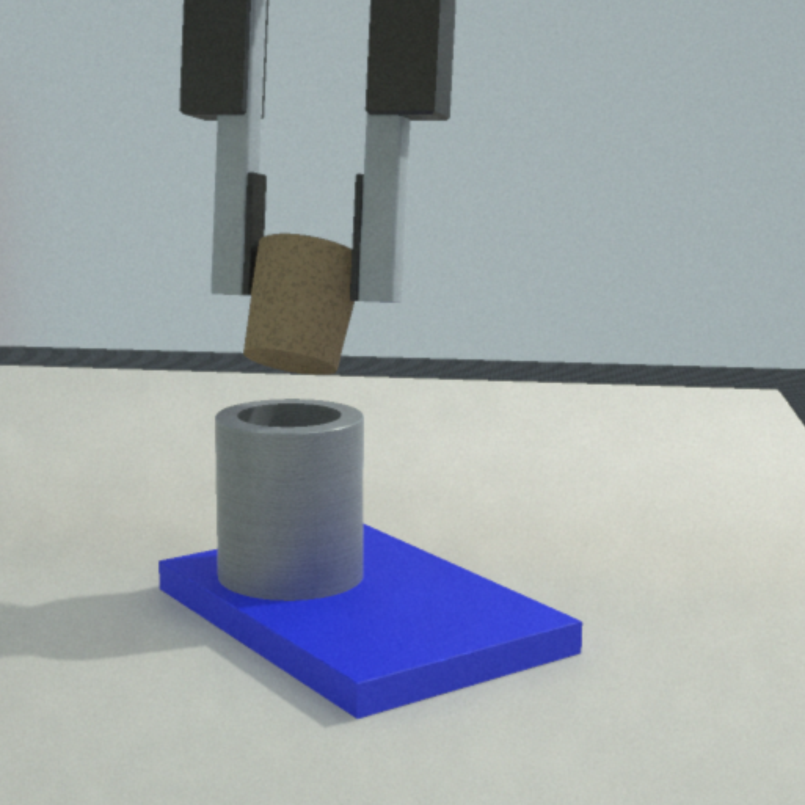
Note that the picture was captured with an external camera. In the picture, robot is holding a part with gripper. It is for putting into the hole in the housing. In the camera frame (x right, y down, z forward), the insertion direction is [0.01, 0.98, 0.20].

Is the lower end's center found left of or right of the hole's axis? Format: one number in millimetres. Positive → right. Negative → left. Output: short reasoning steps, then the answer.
Lower end at (289, 362), hole at (289, 414)
Gap along the axis ≈ 16.5 mm
Pushed straight in, it lands at (290, 414)
Its miss has a component of 0.9 px right
Scale that way ≈ 3.25 px/mm
Offset = 0.9 / 3.25 = 0.3 mm
Answer: 0.3
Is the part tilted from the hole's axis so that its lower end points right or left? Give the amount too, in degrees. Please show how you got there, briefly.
Lower end at (289, 362)
30 mm back along its center line: (308, 269)
If it were straight, that would be at (289, 264)
The difference has a component of 19.6 px right
At about 3.28 px/mm, that's 19.6 / 3.28 = 6.0 mm
Its tail end leans asin(6.0 / 30) = 12° that way, so its lower end points left
Answer: 12° left
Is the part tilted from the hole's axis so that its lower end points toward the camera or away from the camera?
Toward
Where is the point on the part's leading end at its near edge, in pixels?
(294, 352)
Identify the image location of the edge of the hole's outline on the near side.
(289, 427)
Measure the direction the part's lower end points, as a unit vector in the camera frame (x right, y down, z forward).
[-0.19, 0.96, -0.20]
